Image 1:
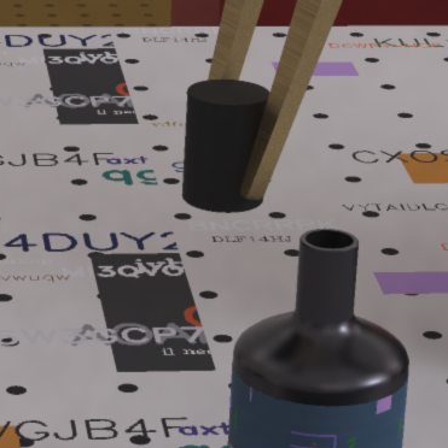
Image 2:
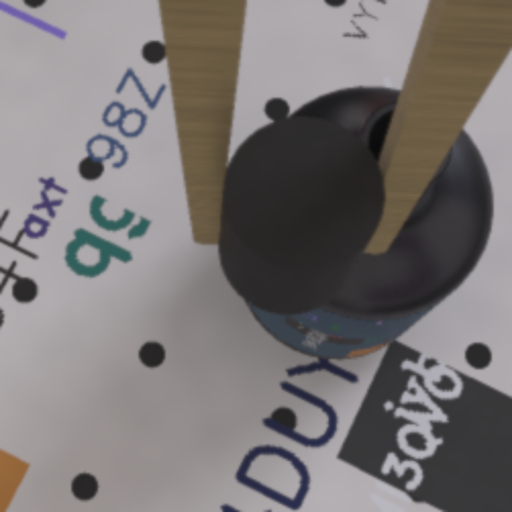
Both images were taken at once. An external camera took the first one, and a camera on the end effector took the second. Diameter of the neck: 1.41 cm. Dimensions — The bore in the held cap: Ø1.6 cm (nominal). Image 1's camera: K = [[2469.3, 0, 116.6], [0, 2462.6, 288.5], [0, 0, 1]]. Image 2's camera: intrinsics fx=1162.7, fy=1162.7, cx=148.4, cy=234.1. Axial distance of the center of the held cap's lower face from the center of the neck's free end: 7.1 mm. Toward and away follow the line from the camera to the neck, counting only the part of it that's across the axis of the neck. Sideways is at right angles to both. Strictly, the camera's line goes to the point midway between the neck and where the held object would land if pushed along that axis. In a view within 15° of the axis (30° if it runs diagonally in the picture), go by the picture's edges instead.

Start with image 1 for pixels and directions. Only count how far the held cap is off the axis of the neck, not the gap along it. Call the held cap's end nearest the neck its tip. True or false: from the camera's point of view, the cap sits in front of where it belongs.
False

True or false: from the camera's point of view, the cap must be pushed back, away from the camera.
False

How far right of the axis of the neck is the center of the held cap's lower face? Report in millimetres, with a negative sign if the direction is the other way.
-26.0
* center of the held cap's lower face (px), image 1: [222, 198]
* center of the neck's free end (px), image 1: [329, 239]
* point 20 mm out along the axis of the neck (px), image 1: [334, 161]
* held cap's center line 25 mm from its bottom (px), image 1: [228, 99]
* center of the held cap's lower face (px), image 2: [286, 248]
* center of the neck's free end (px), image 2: [406, 143]
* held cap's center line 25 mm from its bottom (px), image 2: [302, 197]
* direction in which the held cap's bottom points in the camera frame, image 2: [0.04, 0.26, 0.96]
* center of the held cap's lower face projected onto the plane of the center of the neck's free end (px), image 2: [282, 259]
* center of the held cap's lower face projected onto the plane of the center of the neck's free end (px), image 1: [221, 225]

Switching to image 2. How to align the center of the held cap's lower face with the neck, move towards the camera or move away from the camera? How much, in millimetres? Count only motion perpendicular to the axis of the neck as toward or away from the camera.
away, 25.1 mm

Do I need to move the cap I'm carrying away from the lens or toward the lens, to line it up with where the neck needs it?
I need to move it away from the lens.
